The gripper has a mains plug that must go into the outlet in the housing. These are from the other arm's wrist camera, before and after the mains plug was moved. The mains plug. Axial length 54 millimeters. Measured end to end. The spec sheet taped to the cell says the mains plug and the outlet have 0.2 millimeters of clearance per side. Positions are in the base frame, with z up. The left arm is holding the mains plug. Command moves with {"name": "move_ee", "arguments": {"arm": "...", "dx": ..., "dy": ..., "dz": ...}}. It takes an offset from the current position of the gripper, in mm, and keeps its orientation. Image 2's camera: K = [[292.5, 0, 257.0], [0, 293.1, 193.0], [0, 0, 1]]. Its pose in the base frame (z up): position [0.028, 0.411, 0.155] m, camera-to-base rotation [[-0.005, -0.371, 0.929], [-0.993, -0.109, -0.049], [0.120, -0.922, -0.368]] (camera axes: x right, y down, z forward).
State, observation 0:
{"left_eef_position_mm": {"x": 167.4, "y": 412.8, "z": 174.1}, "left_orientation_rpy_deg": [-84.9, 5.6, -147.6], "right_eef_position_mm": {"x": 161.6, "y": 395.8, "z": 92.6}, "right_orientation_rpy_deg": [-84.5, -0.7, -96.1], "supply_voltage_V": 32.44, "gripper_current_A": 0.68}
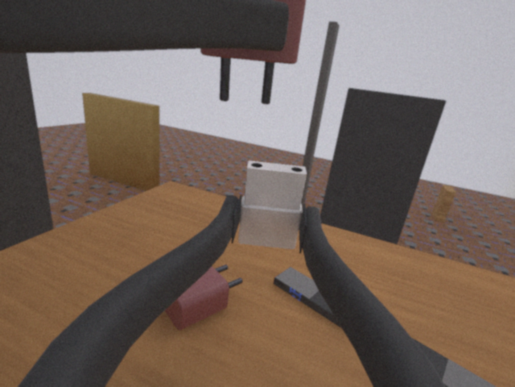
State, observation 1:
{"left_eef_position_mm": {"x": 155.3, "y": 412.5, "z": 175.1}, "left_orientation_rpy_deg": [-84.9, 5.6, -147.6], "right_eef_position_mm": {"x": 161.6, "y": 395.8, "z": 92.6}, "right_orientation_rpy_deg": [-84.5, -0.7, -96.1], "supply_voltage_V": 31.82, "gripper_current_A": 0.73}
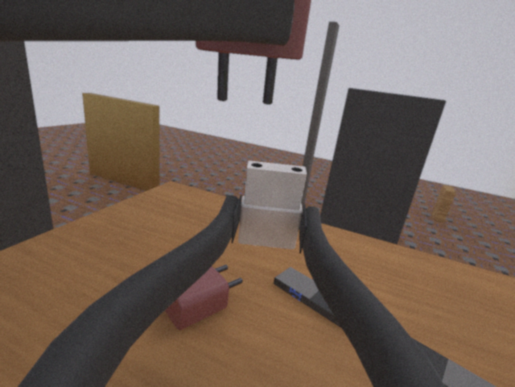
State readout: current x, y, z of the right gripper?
{"x": 161.6, "y": 395.8, "z": 92.6}

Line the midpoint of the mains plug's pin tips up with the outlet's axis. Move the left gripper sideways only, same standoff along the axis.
{"name": "move_ee", "arguments": {"arm": "left", "dx": 0.9, "dy": -17.2, "dz": 0.5}}

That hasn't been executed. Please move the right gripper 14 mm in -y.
{"name": "move_ee", "arguments": {"arm": "right", "dx": 0.0, "dy": -14.0, "dz": 0.0}}
